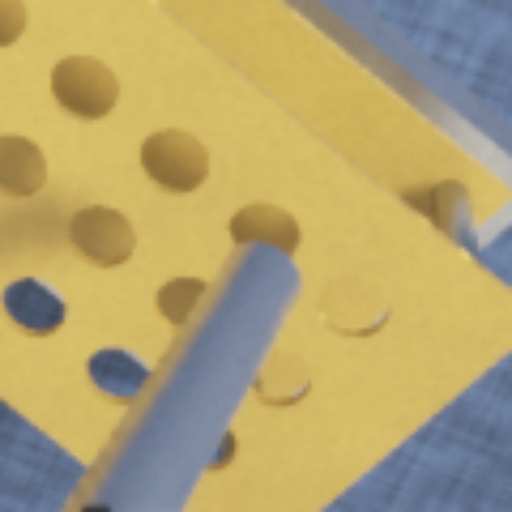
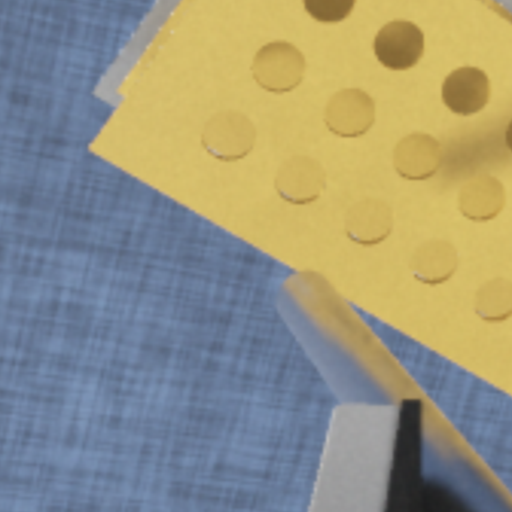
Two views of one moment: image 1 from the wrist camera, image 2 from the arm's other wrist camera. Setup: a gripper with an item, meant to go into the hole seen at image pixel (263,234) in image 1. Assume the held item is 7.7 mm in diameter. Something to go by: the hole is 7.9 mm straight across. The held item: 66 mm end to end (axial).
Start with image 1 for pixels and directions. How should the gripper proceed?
Tilt the item's back end 14° right and 4° toward the camera, pivoting on its tip. Shift the item 0.80 cm away from the camera. Then push it straight in.
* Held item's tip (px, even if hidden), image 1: x=263, y=275
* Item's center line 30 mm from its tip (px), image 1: x=145, y=471
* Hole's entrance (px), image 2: x=300, y=179
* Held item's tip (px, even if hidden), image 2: x=303, y=296
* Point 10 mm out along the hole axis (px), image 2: x=302, y=204
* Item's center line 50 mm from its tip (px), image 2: x=453, y=491
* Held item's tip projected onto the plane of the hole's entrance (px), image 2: x=298, y=228
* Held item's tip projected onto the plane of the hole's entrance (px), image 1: x=274, y=169
